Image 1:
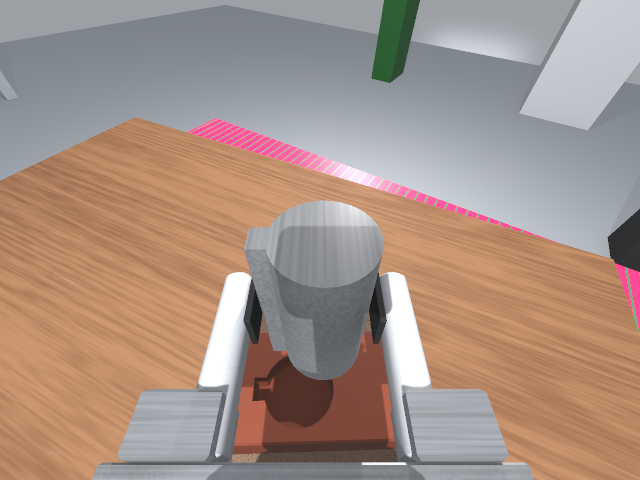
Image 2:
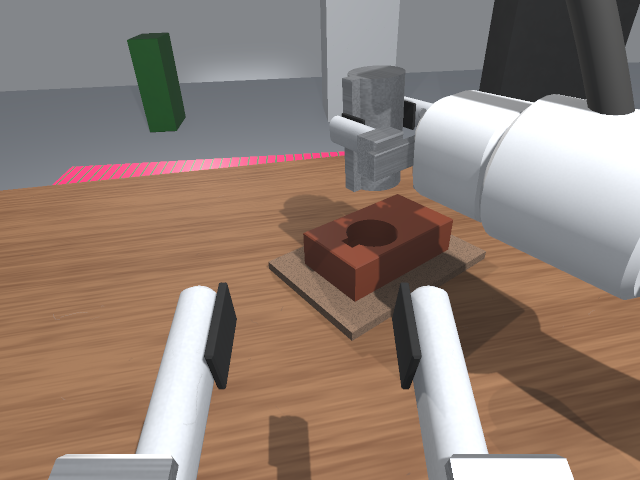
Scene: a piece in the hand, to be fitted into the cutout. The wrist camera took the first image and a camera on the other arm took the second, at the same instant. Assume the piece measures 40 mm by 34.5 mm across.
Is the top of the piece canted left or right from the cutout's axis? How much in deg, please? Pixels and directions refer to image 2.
Left, 2°
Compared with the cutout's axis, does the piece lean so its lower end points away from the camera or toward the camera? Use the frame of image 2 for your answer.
Away
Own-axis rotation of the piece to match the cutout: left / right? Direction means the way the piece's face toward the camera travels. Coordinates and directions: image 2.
Right
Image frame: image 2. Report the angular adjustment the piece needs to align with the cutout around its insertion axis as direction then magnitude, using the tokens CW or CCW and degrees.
CCW 2
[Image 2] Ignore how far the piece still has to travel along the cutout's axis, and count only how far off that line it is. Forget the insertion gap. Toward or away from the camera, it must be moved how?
Toward the camera
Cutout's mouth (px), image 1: [299, 388]
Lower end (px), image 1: [322, 341]
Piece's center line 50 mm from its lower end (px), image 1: [323, 280]
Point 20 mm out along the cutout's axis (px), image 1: [298, 375]
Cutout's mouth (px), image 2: [372, 232]
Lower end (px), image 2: [375, 179]
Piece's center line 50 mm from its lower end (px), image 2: [375, 107]
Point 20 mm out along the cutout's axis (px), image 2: [373, 207]
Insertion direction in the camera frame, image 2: [0.03, 0.84, 0.54]
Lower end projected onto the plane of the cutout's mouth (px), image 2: [373, 221]
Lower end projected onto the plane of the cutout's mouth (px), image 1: [319, 367]
